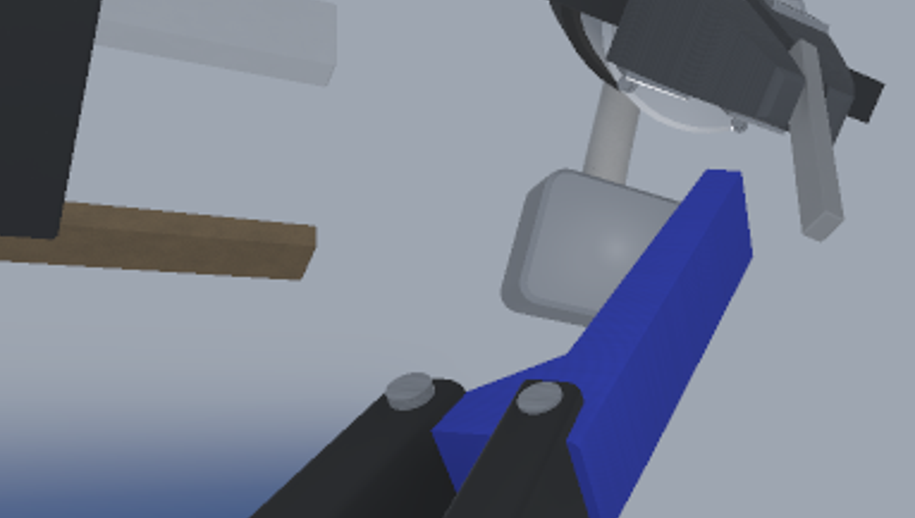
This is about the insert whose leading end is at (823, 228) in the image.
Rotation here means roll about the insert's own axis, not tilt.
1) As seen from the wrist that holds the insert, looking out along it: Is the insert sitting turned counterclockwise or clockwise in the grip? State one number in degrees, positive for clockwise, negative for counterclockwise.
-7.8
